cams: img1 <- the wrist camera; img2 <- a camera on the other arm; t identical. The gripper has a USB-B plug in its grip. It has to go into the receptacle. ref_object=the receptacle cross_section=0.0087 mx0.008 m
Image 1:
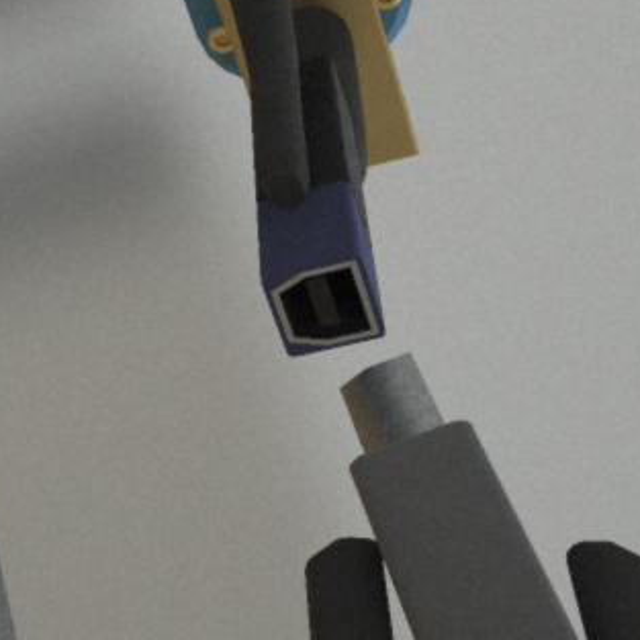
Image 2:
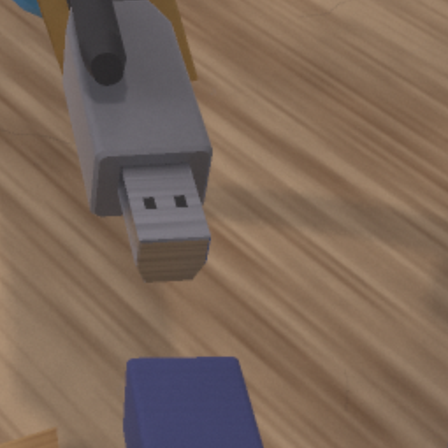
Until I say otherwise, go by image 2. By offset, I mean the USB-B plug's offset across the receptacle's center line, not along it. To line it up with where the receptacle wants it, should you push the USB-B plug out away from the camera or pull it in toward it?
Push out
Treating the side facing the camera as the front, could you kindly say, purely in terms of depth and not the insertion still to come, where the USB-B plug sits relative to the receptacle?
In front of it
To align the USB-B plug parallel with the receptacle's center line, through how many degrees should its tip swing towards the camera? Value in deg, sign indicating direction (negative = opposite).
11
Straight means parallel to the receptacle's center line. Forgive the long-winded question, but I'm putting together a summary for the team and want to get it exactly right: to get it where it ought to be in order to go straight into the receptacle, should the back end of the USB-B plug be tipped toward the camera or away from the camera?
Away
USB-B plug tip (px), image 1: (382, 393)
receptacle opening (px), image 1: (323, 307)
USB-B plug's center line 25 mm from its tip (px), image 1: (476, 607)
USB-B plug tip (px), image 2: (172, 261)
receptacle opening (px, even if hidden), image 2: (179, 395)
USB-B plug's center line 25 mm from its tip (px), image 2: (131, 110)
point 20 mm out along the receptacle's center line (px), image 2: (152, 272)
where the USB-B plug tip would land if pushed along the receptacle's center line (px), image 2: (196, 360)
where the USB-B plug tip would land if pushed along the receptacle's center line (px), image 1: (366, 286)
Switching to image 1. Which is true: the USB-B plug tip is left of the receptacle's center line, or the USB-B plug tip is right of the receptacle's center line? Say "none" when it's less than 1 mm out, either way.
right
